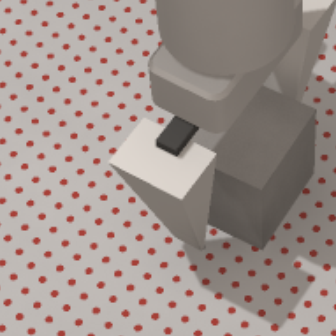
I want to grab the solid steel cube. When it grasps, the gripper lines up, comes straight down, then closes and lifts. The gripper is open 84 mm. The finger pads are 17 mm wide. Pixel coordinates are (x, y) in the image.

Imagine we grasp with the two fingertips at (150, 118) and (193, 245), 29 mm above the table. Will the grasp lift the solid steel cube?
No.
